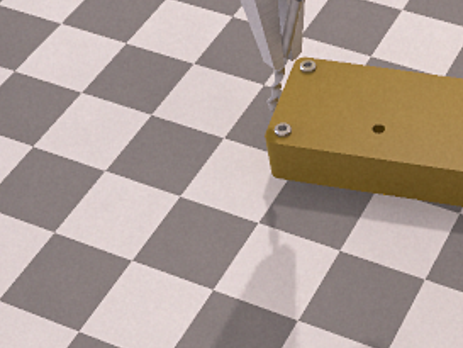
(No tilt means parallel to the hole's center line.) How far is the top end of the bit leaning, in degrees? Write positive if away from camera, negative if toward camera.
-18°
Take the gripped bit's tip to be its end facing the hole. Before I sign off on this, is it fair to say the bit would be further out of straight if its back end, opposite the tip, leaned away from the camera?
No
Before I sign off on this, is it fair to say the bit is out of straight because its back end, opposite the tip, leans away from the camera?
No
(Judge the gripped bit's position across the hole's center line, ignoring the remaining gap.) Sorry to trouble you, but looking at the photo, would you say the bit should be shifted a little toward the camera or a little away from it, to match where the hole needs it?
toward
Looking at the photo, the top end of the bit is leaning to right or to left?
right
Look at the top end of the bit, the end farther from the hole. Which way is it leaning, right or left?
Right
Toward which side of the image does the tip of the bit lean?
Left
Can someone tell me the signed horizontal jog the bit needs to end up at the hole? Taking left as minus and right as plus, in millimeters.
+33.5 mm
